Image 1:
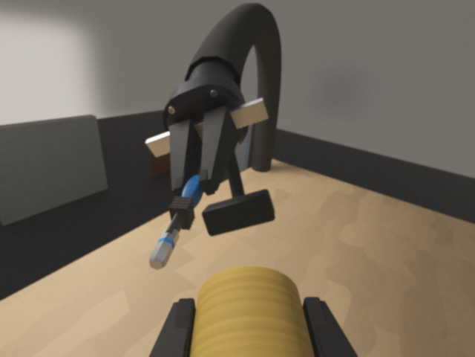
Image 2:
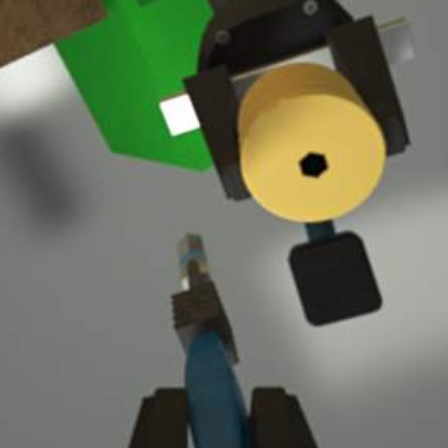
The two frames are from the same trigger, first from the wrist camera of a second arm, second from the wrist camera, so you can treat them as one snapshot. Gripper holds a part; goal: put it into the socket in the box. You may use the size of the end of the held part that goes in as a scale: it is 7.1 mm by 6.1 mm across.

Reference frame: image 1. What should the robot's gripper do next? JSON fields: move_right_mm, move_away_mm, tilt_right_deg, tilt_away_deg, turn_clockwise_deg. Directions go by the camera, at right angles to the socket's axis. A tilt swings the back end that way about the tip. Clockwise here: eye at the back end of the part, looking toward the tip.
{"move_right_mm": 35.0, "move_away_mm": 0.2, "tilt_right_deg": -9, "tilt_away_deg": 1, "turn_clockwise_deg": -2}
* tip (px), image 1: (155, 265)
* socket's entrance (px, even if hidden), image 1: (247, 296)
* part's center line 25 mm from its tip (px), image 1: (178, 221)
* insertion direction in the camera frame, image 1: [0.01, 0.52, -0.86]
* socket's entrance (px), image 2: (313, 165)
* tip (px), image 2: (190, 241)
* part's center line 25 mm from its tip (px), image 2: (201, 306)
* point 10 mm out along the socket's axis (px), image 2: (320, 184)
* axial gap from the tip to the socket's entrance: 9.5 mm
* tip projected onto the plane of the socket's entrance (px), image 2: (192, 220)
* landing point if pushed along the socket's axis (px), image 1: (148, 287)

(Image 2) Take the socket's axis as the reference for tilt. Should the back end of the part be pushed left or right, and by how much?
Left, 8°

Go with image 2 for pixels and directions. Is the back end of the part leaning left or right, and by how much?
Right, 8°
